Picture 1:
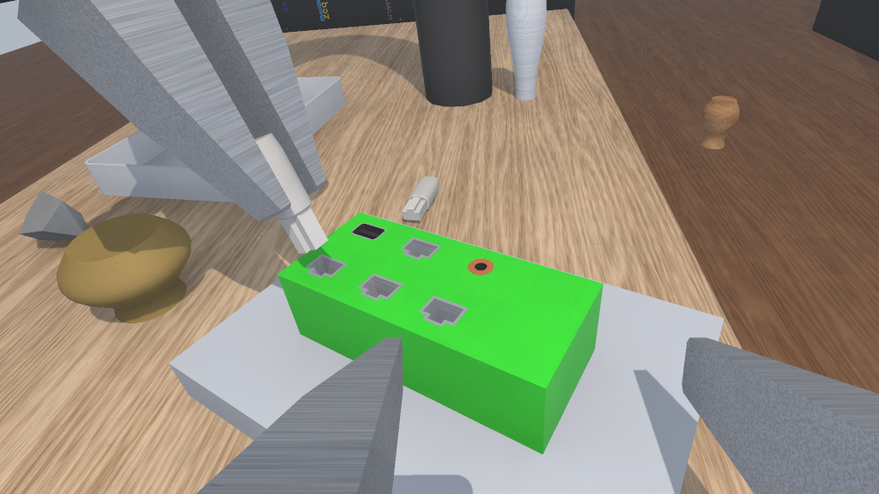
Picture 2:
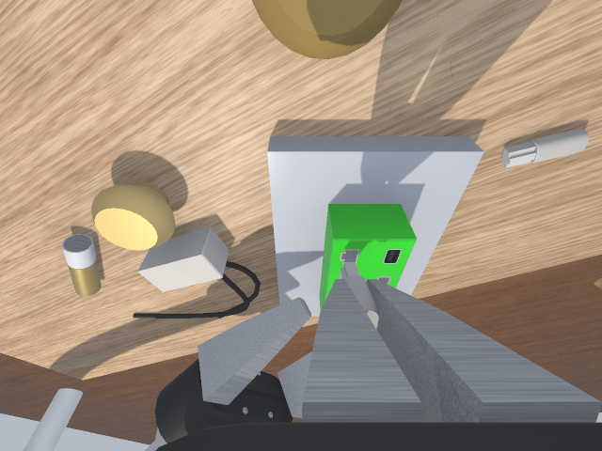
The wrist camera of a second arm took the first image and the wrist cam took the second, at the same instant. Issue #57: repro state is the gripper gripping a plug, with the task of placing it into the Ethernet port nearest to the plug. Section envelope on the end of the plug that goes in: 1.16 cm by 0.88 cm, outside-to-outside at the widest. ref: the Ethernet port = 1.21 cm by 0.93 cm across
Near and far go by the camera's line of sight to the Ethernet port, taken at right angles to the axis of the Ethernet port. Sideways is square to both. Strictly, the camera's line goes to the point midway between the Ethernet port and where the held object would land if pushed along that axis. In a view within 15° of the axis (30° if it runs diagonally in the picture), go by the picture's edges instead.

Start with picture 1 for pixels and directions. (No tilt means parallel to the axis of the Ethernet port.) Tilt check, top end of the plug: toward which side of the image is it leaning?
Left
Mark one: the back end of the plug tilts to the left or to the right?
left
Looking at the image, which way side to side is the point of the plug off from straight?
Right
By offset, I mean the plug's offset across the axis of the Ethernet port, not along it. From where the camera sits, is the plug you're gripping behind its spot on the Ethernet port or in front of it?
In front
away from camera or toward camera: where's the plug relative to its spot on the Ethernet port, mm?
toward camera, 1.7 mm
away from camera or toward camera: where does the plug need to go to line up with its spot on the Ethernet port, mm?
away from camera, 1.7 mm
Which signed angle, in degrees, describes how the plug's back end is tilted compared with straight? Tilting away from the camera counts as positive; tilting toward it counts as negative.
+16.3°
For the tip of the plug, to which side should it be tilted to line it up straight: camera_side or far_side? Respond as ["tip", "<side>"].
["tip", "far_side"]
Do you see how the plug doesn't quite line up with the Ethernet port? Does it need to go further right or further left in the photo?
It needs to go further right.
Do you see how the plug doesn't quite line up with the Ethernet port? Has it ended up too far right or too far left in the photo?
It's ended up too far left.
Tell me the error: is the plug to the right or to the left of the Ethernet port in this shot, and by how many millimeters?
To the left, 2.5 millimeters
